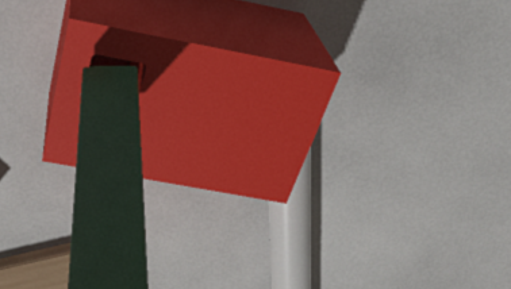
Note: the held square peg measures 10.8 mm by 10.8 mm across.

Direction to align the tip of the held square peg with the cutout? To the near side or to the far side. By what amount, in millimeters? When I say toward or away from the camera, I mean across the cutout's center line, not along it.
Far side, 0.7 mm

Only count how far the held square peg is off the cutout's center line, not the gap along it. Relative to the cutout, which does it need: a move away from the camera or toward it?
away

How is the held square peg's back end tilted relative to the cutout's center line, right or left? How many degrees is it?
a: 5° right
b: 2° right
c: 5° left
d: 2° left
d

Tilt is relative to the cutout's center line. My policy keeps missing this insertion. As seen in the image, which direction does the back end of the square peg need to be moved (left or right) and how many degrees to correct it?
Right, 2 degrees

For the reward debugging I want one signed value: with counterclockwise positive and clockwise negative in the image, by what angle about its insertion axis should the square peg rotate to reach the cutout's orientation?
-13°

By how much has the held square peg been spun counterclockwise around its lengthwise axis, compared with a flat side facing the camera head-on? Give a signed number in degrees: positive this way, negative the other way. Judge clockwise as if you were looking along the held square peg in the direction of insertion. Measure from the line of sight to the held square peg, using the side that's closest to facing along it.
1

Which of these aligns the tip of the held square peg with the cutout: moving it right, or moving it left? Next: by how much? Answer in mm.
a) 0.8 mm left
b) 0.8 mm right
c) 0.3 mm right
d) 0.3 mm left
b

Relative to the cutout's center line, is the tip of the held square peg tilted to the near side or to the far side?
Near side

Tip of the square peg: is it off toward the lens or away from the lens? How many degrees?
Toward the lens, 4°

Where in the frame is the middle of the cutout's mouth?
(113, 84)

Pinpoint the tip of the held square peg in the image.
(110, 91)

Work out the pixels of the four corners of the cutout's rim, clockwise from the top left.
(91, 53), (147, 64), (134, 113), (81, 104)

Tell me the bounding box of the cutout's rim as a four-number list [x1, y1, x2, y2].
[81, 53, 147, 113]

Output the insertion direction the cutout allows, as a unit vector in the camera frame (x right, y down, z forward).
[-0.02, -0.59, 0.81]

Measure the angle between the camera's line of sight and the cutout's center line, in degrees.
25°

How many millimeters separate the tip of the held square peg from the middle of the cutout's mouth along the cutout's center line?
4.4 mm

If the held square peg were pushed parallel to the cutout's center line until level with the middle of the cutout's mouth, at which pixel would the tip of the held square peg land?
(109, 81)
